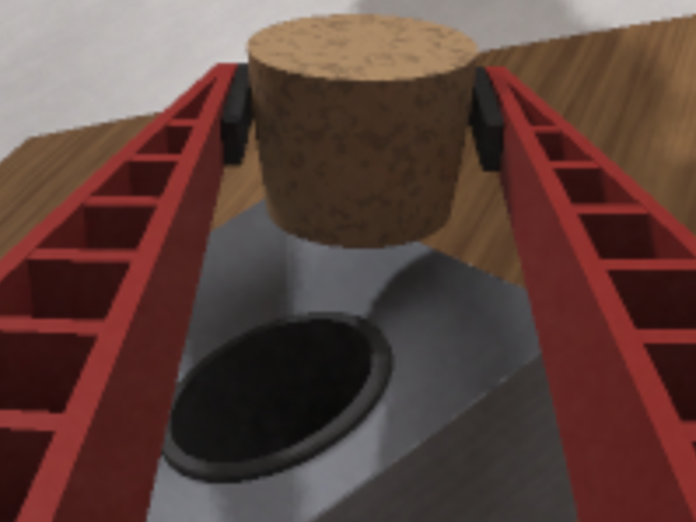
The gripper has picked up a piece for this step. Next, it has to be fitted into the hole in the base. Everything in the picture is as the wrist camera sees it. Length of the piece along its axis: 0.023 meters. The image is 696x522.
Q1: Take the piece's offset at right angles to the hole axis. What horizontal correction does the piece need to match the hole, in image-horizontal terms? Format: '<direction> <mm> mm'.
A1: left 20.5 mm
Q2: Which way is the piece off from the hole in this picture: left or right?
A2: right
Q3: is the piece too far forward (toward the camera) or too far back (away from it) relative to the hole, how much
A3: too far back, 15.1 mm
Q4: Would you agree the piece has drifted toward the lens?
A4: No
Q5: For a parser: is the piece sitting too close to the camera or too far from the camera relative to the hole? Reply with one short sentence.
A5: It is too far from the camera.
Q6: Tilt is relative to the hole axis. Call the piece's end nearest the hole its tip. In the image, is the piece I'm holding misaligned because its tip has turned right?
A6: No
